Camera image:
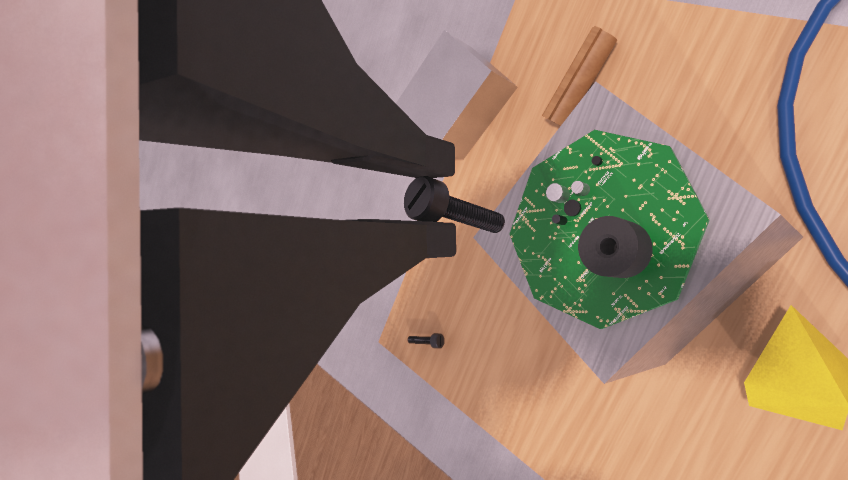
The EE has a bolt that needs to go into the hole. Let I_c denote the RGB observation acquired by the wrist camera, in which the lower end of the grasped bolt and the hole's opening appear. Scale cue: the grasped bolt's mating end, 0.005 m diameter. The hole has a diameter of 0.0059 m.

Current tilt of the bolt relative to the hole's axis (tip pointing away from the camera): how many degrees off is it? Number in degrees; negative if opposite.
-11
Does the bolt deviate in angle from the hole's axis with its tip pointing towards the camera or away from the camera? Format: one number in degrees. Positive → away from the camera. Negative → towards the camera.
-11
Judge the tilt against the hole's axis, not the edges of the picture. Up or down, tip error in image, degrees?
Down 4°
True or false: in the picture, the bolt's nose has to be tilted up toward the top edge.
True
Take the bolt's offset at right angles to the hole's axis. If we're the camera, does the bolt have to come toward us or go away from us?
away from us
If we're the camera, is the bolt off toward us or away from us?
toward us
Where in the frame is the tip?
(497, 223)
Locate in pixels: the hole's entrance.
(607, 246)
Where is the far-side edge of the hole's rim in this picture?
(598, 244)
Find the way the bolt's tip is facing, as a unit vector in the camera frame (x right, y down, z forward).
[0.74, 0.20, 0.64]
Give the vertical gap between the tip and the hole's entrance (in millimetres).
72
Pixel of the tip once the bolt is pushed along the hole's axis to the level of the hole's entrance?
(608, 246)
